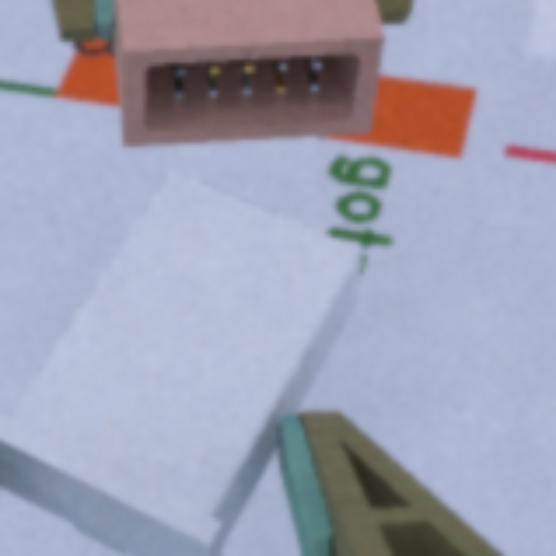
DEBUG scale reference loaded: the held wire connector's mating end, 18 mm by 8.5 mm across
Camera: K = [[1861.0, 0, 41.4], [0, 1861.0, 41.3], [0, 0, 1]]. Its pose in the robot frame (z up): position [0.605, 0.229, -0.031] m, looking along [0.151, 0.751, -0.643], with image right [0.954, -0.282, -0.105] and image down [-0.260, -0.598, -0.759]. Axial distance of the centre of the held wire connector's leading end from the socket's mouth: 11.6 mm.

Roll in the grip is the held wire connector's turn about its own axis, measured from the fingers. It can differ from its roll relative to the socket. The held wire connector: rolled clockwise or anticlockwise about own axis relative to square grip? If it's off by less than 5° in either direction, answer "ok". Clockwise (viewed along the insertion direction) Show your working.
Across its leading end, its midline runs from (170, 195) to (361, 276)
Square in the fingers, that would run from (170, 194) to (361, 277)
So it's rolled about 0°
Final answer: ok
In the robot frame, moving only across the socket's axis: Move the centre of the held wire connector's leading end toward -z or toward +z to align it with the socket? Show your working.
Move to the right ≈ 0.7 mm, along [0.96, -0.26, 0.08]
Move further from the camera ≈ -5.0 mm, along [0.11, 0.10, -0.99]
z: 0.7 × 0.08 + -5.0 × -0.99 = 5.0 mm
Final answer: +z
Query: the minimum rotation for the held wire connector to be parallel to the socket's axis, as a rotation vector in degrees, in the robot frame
[-3, -4, 33]
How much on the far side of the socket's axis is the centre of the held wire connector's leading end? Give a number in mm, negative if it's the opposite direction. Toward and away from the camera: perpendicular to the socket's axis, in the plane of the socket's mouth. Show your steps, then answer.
Leading end at (264, 235), socket at (250, 93)
Gap along the axis ≈ 11.6 mm
Pushed straight in, it lands at (248, 130)
Its miss has a component of 36.5 px further from the camera
Scale that way ≈ 7.25 px/mm
Offset = 36.5 / 7.25 = 5.0 mm
Final answer: 5.0
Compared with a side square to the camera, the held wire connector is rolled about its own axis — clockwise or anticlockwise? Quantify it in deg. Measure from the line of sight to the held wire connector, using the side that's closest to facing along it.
anticlockwise, 16°
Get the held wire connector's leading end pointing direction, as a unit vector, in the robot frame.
[0.74, 0.66, 0.13]
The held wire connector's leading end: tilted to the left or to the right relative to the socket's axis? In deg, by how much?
right, 33°
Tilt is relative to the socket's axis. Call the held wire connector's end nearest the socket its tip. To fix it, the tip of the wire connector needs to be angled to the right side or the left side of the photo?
It needs to be angled to the left side.
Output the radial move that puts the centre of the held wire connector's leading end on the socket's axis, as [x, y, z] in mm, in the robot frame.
[0.1, -0.7, 5.0]
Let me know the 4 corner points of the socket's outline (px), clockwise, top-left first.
(144, 64), (360, 52), (351, 121), (144, 132)
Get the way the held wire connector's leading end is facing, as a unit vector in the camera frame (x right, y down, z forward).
[0.51, -0.69, 0.52]
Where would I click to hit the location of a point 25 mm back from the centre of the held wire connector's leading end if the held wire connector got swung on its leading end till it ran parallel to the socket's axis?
(304, 498)
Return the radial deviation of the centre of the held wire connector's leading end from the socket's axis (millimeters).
5.1 mm
